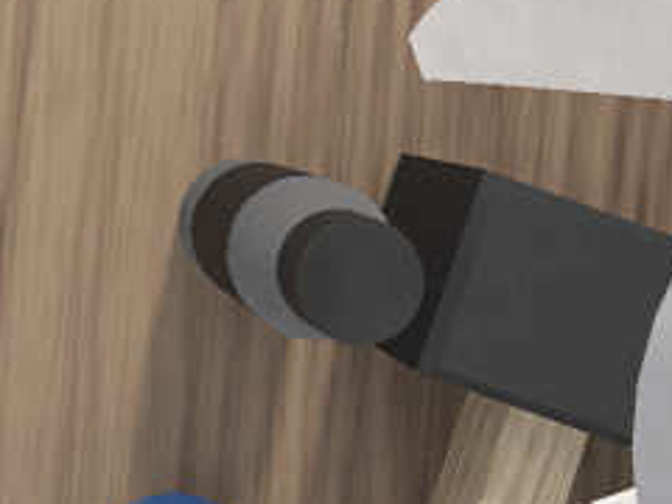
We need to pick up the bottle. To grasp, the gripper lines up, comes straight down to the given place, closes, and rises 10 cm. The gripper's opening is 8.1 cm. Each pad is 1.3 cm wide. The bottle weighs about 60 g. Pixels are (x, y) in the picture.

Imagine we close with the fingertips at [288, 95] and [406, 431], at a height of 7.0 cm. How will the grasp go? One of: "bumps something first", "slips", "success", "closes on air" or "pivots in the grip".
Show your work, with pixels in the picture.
Way in: clear.
The fingers overlap it by 1.3 cm from their tips.
Width at the pads: 2.7 cm
Once gripped, the pads press on it head-on.
Weight: about 60 g
Center of mass: [288, 245], 0.3 cm horizontally from the middle of where it's gripped
The pads can hold that.
Answer: success
